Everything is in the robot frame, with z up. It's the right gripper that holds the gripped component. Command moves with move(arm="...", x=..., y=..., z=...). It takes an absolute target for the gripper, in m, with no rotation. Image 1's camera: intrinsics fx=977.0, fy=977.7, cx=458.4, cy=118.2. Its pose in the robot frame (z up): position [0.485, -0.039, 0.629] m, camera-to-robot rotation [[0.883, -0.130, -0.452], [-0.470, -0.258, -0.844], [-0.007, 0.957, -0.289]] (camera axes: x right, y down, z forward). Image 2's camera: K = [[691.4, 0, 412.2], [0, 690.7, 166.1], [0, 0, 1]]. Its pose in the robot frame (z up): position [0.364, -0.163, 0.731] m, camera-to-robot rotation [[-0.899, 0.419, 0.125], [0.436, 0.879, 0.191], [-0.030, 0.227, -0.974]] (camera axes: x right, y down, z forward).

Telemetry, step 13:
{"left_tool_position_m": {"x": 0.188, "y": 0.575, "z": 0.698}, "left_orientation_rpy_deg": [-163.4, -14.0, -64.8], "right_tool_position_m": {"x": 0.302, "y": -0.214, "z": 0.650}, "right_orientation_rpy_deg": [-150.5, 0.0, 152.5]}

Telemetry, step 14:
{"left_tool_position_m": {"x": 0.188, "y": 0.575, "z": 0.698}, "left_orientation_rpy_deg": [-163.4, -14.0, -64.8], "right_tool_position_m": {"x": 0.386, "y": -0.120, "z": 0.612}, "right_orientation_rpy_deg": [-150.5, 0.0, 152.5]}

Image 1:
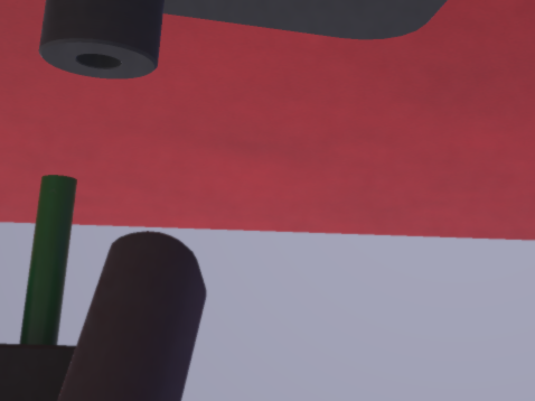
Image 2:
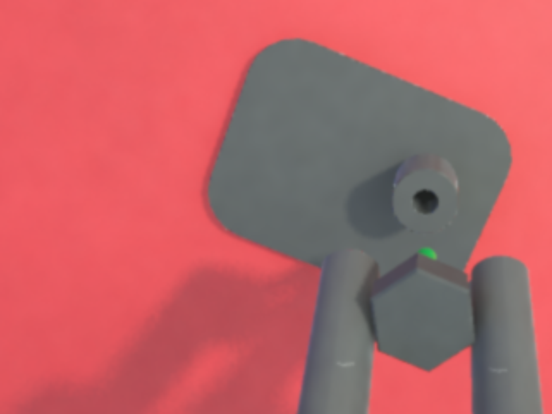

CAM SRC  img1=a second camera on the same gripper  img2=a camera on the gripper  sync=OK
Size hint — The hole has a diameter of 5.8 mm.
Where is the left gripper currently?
{"x": 0.188, "y": 0.575, "z": 0.698}
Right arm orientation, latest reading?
[-150.5, 0.0, 152.5]
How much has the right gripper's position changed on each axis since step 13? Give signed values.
{"x": 0.084, "y": 0.094, "z": -0.038}
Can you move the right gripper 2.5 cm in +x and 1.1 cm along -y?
move(arm="right", x=0.411, y=-0.131, z=0.612)
